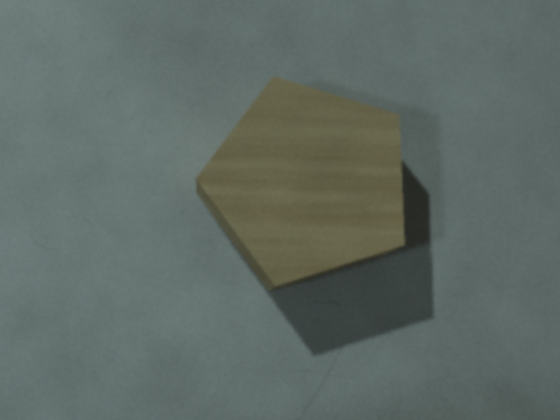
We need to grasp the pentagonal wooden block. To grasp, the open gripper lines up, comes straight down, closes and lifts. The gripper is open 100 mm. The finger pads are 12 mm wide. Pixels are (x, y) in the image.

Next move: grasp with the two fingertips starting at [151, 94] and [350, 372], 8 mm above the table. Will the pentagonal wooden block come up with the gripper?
Yes.
